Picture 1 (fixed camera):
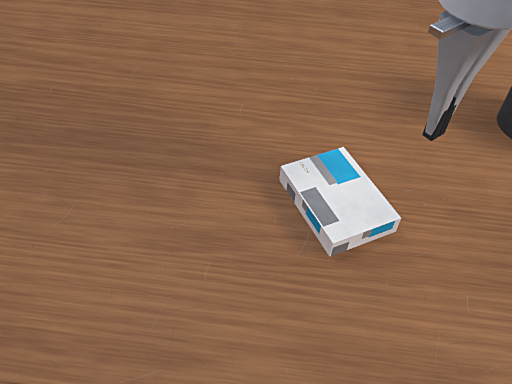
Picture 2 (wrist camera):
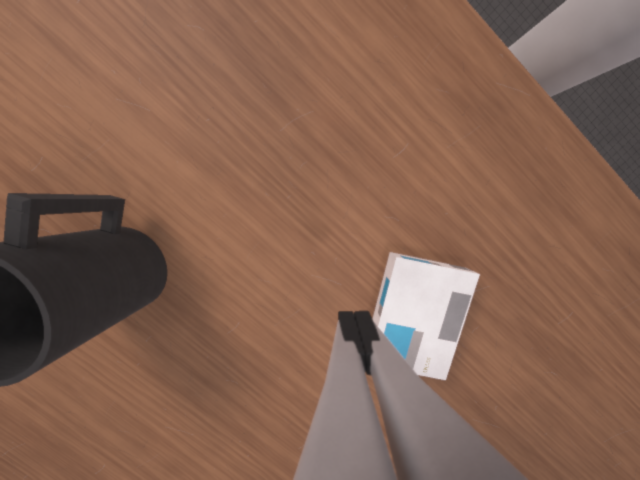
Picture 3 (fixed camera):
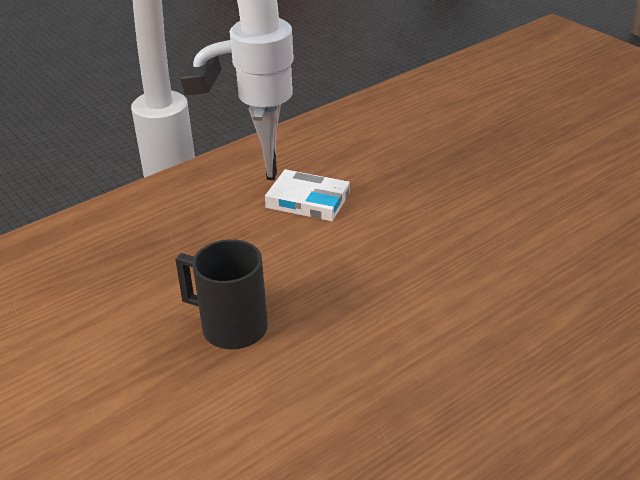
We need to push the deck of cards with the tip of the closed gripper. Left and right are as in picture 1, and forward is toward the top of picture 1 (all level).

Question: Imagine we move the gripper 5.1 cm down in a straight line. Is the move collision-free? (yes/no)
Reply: yes
